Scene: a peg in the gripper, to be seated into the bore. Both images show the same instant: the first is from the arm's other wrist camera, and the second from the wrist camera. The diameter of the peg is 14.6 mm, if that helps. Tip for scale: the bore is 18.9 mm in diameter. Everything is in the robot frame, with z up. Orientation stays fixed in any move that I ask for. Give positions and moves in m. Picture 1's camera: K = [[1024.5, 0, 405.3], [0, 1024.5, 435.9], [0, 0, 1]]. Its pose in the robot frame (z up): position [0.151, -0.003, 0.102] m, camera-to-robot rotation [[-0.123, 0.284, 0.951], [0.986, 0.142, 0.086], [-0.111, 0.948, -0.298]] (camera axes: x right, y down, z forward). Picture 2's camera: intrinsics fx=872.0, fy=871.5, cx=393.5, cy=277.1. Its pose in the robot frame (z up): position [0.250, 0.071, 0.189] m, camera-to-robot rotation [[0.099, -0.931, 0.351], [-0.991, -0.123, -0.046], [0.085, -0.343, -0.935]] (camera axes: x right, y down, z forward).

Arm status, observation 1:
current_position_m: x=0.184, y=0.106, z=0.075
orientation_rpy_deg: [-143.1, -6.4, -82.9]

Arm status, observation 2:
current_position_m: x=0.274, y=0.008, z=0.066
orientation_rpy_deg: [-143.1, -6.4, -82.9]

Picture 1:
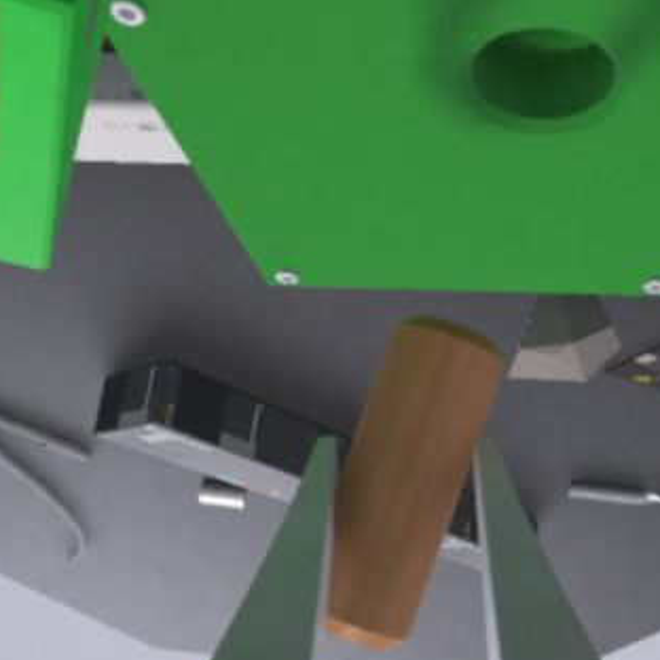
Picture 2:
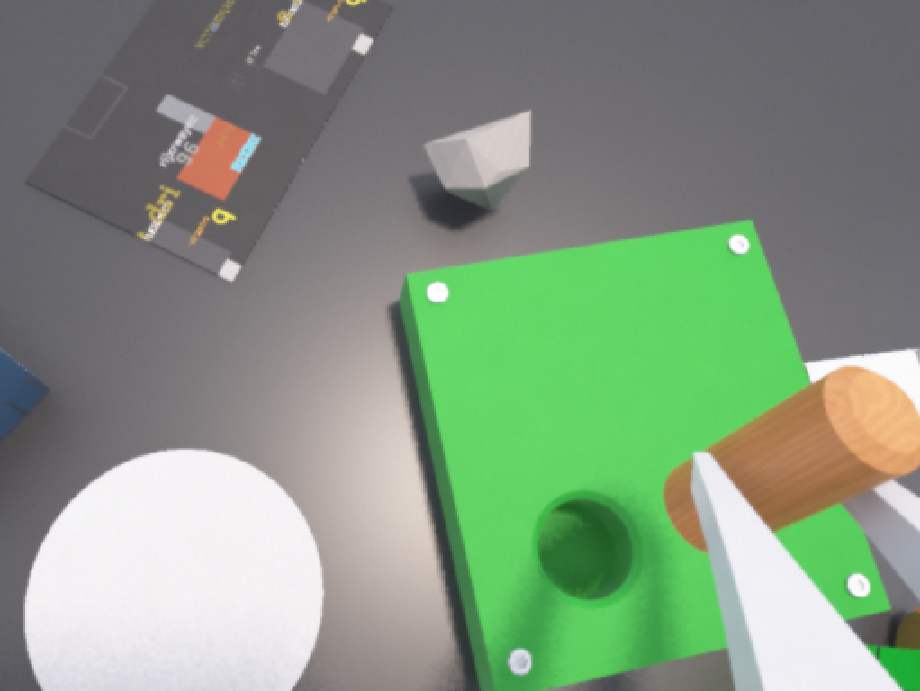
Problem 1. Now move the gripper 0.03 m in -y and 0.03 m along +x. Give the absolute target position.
x=0.304, y=-0.022, z=0.066

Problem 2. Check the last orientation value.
[-143.1, -6.4, -82.9]

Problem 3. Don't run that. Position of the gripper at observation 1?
x=0.184, y=0.106, z=0.075
